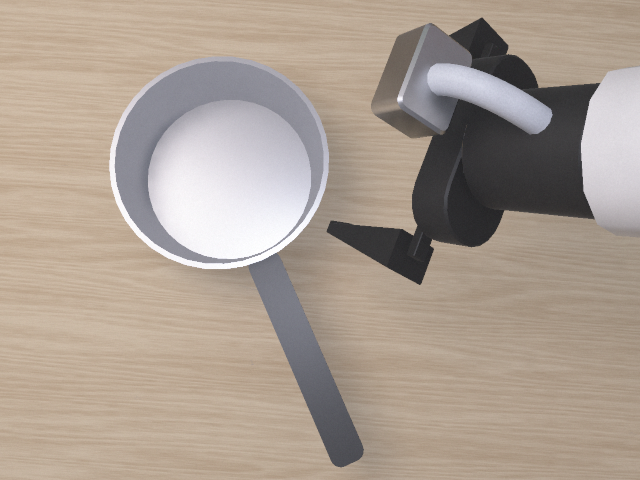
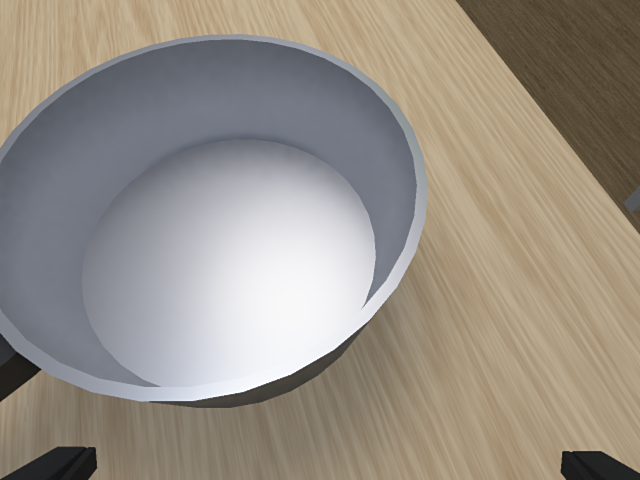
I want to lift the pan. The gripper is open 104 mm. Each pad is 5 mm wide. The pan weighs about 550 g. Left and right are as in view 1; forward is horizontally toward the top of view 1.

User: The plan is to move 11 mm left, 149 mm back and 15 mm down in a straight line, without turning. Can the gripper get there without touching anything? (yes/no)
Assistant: no
